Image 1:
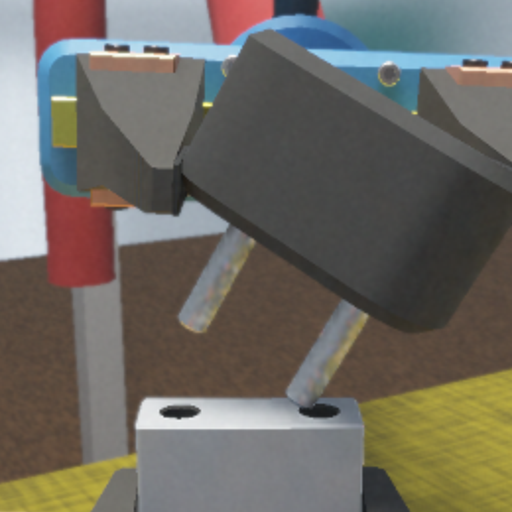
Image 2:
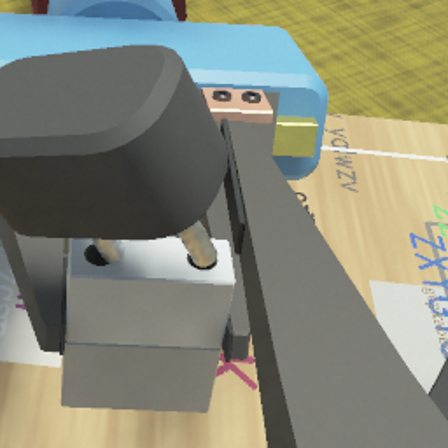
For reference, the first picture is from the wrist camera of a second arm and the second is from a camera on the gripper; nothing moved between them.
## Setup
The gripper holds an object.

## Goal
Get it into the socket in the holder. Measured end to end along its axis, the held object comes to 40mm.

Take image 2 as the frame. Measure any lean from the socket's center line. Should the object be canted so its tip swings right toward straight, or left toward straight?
Left

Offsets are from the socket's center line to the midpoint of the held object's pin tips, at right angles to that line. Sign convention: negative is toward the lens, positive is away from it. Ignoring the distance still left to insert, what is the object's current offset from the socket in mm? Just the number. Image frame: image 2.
-4.7

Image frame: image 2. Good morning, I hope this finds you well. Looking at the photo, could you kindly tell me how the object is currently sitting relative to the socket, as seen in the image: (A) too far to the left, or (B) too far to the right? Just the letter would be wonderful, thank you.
B

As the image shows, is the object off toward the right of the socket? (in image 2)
Yes

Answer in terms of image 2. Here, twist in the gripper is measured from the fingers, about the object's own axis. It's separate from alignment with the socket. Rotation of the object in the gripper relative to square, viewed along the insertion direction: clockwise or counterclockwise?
Clockwise

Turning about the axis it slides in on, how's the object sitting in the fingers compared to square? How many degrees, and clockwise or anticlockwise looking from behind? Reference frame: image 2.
26 degrees clockwise

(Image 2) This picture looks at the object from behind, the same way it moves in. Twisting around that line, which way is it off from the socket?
Clockwise.
